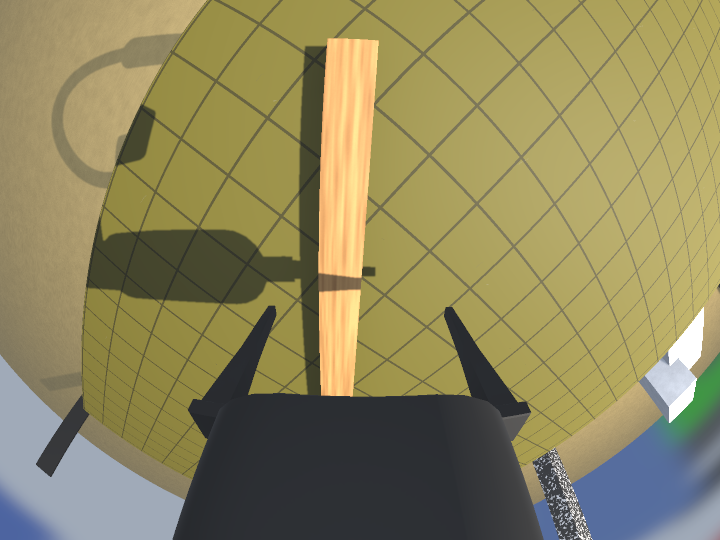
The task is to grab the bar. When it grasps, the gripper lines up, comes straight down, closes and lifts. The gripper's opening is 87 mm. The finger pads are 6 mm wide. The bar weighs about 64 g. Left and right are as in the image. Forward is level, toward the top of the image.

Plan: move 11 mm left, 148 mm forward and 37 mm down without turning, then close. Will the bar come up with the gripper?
No

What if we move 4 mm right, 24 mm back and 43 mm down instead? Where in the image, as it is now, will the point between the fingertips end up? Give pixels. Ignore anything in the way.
(365, 304)

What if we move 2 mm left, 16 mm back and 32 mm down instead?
(356, 303)

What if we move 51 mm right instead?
(457, 310)

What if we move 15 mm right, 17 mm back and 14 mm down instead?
(386, 322)

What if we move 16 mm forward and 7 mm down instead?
(360, 276)

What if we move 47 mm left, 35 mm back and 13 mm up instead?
(275, 374)

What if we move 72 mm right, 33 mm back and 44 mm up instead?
(506, 411)

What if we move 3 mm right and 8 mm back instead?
(365, 324)
